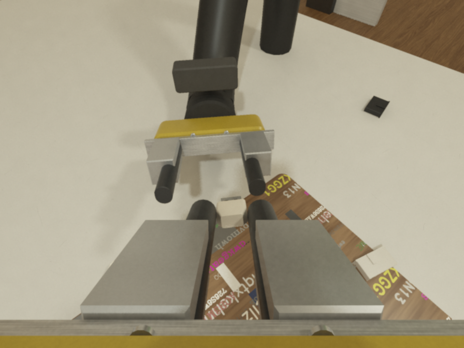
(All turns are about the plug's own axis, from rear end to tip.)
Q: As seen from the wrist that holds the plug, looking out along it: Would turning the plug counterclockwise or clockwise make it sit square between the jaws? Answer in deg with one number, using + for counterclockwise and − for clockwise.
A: -7
